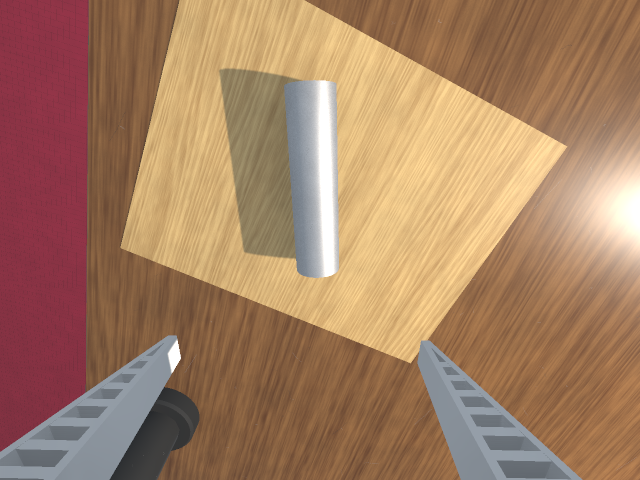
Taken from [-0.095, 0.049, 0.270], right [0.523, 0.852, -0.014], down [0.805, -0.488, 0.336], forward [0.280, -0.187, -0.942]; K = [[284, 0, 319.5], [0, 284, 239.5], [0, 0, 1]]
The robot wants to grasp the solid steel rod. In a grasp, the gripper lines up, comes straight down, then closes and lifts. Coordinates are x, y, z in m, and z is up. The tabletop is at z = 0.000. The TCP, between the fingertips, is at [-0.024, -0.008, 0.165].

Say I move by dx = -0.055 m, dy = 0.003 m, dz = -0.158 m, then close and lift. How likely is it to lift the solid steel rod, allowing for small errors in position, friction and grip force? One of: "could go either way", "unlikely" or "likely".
could go either way
